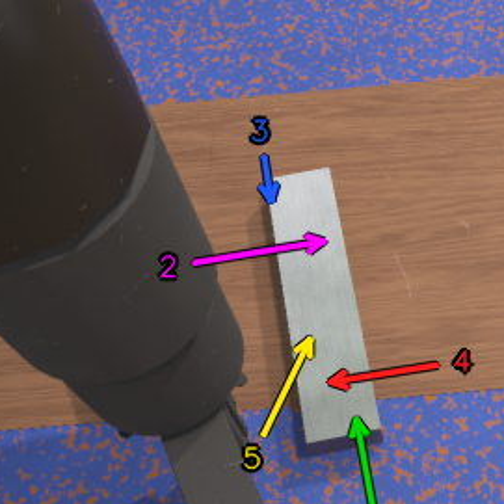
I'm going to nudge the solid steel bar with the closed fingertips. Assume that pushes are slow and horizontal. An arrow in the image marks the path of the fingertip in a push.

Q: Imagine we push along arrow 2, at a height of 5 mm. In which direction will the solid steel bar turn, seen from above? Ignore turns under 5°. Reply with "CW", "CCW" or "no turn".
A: CW
